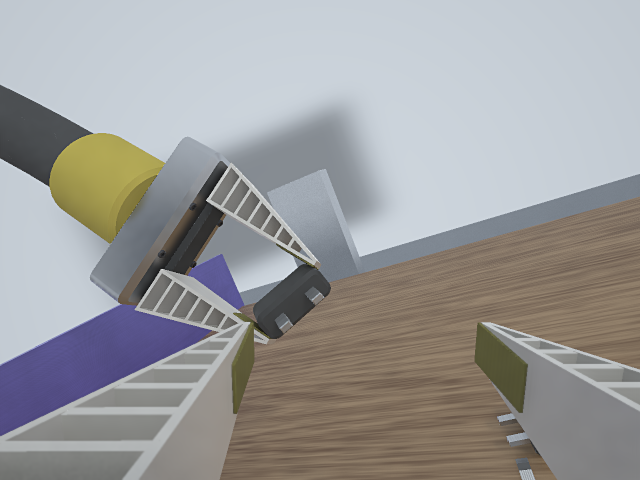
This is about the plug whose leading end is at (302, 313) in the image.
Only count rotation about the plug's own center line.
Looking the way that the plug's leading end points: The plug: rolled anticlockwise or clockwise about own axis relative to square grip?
Anticlockwise
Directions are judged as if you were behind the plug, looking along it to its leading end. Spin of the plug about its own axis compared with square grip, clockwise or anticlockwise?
Anticlockwise
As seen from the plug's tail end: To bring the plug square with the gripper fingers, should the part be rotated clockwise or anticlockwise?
Clockwise
